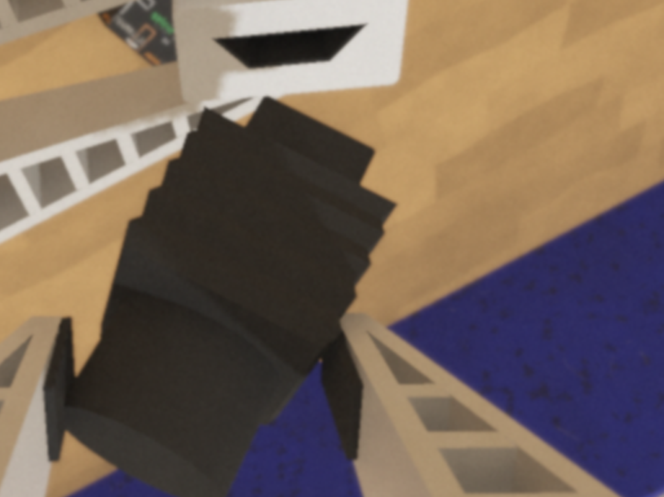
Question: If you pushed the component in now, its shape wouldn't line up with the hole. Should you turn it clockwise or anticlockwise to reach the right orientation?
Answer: Turn it anticlockwise.

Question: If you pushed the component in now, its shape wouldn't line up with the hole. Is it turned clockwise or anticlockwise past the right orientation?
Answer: It's turned clockwise past it.

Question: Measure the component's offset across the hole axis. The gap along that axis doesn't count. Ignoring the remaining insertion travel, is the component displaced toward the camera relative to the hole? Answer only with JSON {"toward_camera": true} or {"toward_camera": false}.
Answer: {"toward_camera": false}

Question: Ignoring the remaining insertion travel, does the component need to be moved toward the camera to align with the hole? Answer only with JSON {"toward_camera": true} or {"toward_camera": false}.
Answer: {"toward_camera": true}

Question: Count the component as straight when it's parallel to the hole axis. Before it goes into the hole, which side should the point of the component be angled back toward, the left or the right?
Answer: It should be angled back toward the left.

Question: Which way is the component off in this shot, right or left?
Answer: It's off to the right.
